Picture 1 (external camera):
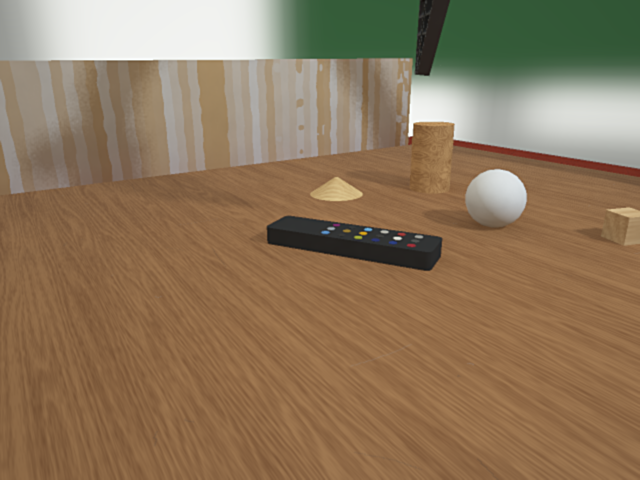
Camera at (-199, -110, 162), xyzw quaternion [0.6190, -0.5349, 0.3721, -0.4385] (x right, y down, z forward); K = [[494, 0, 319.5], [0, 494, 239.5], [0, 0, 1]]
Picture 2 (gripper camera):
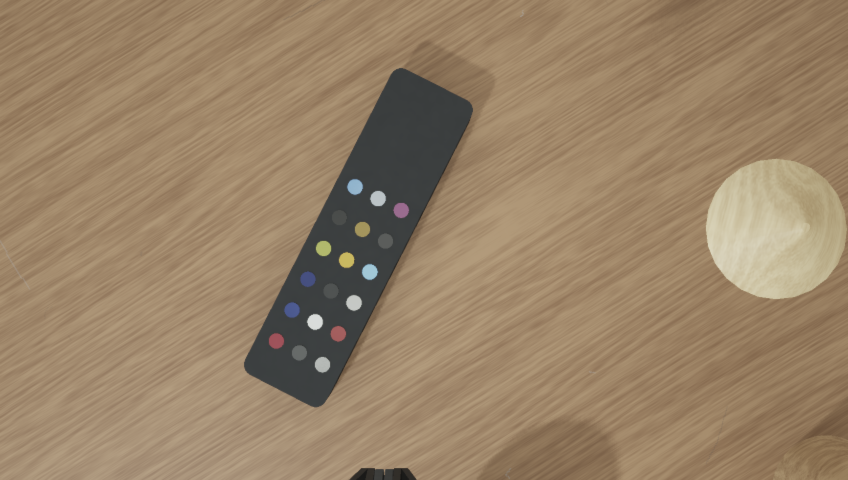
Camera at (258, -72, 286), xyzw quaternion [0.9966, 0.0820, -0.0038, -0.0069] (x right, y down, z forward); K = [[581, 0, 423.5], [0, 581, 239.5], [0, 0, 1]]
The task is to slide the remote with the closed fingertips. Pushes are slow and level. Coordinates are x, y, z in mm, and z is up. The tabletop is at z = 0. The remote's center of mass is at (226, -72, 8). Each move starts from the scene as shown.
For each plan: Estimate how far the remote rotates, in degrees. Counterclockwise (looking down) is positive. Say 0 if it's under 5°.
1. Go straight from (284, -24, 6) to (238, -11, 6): 21
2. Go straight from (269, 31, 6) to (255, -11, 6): 0
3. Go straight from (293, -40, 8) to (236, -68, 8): 11
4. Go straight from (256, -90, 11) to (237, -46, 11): 17
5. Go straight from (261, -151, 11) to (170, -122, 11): -35
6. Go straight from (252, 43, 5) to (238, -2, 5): 0
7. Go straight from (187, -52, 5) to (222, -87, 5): 21
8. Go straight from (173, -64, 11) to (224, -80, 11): 20
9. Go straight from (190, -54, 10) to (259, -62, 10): -38
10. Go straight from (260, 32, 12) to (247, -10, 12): 0
